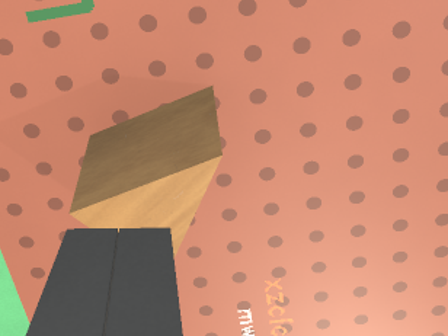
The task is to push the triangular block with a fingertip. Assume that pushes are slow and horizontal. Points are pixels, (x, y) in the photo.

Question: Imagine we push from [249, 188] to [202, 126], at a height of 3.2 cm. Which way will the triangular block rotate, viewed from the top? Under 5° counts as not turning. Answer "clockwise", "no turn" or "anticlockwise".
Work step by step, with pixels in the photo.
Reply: In the photo, it goes mostly up.
The center of mass is at [153, 174]. Projected to the push's height, it's at [152, 193].
The push's line passes right of the center of mass.
Pushing up, right of the center of mass, turns it counterclockwise.
Answer: anticlockwise
